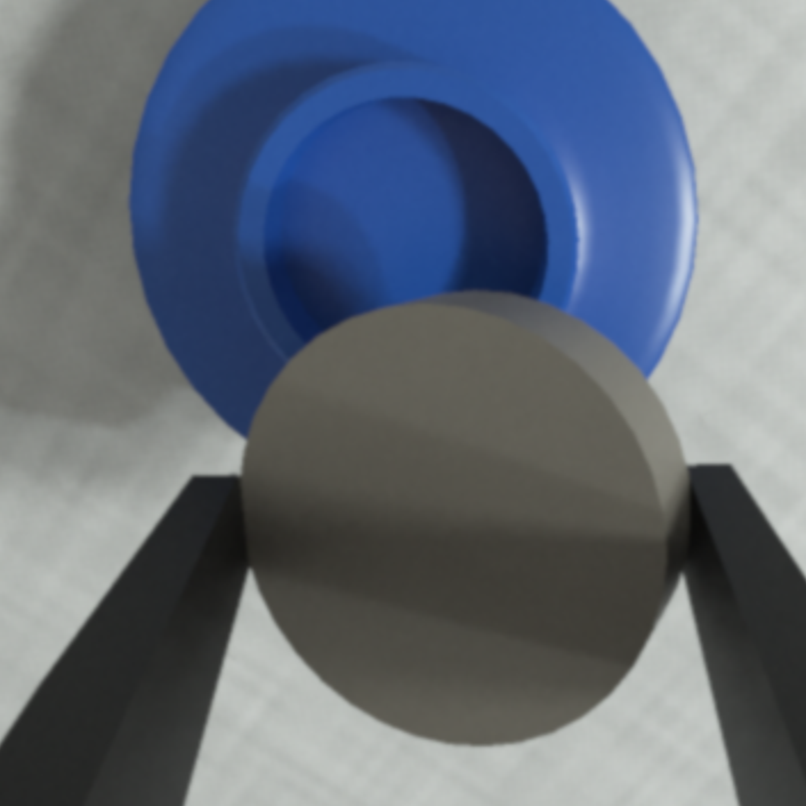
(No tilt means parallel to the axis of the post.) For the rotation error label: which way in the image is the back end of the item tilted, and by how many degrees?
Left, 21°
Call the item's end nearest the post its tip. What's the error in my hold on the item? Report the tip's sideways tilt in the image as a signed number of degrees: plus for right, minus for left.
21°
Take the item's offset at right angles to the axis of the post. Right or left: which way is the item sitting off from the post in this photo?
right
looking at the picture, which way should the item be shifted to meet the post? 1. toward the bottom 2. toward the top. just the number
2
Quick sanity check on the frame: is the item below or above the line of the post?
Below
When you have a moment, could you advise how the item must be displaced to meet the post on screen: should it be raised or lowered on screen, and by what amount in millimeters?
Raised, 32.5 mm
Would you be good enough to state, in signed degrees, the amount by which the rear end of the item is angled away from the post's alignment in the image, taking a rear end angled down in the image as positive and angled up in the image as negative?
-3°
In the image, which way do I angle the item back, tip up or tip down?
Tip up
